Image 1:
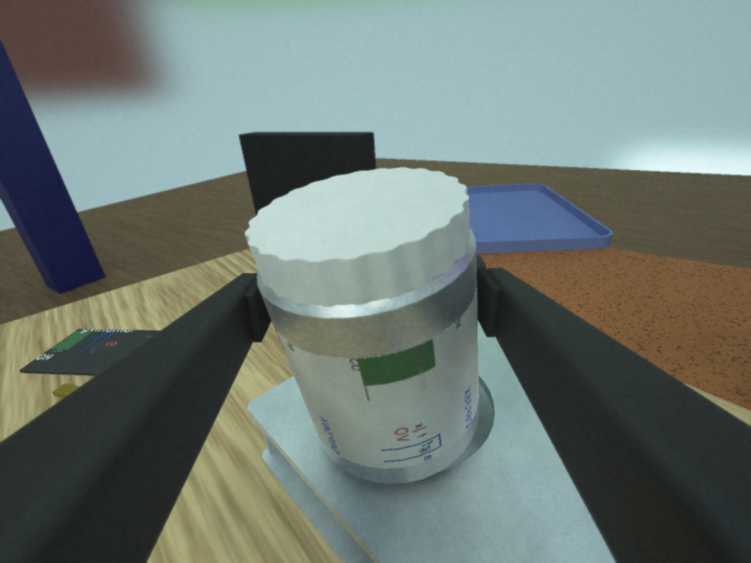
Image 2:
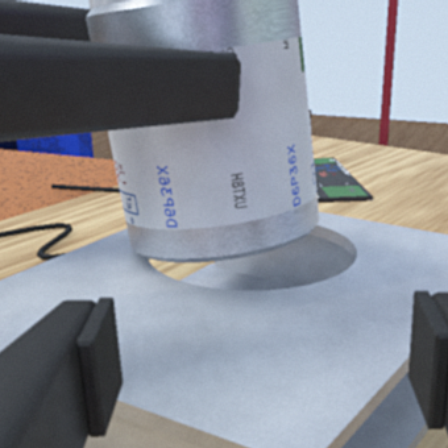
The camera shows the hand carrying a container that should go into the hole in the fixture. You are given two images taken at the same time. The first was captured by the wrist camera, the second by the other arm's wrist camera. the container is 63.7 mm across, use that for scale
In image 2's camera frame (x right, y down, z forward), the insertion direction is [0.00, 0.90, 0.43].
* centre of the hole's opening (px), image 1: [407, 399]
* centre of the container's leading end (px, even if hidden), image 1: [396, 406]
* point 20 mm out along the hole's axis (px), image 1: [406, 361]
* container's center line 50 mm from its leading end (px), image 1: [376, 307]
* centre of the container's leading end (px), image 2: [225, 234]
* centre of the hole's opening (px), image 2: [252, 249]
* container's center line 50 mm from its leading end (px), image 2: [203, 80]
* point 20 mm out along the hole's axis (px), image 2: [252, 191]
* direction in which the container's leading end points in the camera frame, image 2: [0.12, 0.92, 0.37]
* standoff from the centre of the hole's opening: 4 mm
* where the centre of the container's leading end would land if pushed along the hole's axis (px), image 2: [226, 246]
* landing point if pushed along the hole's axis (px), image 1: [396, 414]

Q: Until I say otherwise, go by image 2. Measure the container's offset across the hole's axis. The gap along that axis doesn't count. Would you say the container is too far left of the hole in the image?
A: Yes

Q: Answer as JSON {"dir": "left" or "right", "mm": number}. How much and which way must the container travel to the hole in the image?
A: {"dir": "right", "mm": 9}

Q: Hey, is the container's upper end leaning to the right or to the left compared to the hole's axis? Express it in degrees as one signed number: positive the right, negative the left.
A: -7

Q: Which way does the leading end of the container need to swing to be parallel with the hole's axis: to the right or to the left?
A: left

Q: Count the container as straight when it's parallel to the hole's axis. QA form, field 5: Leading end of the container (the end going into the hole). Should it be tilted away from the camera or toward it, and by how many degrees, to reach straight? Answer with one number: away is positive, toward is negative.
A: 4°

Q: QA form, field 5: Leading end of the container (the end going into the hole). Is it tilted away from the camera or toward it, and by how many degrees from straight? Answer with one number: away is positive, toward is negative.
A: -4°

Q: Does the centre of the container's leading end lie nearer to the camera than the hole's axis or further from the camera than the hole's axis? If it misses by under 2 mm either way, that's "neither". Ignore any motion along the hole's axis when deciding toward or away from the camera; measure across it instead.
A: further

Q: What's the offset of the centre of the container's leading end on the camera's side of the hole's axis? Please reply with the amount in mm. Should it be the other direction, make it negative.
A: -3

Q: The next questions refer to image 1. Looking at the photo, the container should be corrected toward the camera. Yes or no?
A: No

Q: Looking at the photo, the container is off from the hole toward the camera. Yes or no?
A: Yes
